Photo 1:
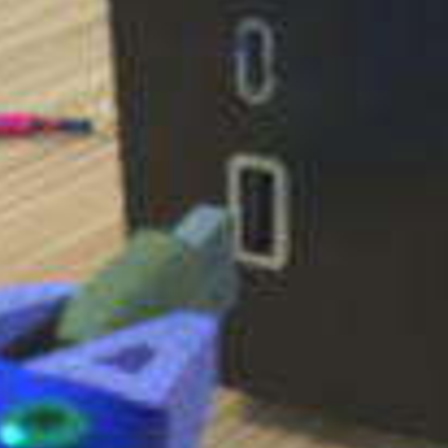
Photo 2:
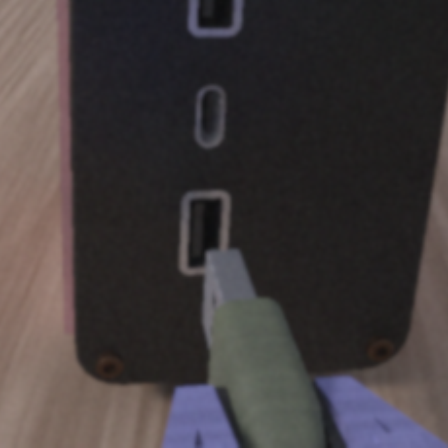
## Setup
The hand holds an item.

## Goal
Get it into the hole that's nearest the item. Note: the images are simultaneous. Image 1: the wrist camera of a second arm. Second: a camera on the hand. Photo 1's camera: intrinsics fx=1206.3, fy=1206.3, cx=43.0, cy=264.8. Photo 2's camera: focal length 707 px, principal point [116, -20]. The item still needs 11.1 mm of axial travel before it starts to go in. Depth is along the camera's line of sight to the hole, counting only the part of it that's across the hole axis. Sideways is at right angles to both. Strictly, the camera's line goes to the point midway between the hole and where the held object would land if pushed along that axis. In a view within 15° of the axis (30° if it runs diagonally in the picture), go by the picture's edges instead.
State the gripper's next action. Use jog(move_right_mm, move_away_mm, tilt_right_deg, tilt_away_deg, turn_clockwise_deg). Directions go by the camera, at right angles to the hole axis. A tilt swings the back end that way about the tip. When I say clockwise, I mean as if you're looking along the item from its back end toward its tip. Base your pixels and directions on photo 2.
jog(0.0, 0.0, 0, 0, 0)
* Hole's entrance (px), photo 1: [257, 212]
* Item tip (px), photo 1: [218, 252]
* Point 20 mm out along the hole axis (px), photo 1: [184, 288]
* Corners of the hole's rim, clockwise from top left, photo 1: [237, 163], [276, 169], [277, 260], [239, 252]
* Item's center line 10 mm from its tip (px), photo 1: [180, 293]
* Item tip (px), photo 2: [220, 285]
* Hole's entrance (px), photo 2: [204, 233]
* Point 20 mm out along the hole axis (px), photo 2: [236, 336]
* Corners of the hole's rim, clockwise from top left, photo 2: [189, 198], [223, 196], [219, 267], [186, 268]
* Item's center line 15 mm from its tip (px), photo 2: [248, 377]
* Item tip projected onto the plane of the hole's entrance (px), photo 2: [204, 233]
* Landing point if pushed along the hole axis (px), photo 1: [257, 212]
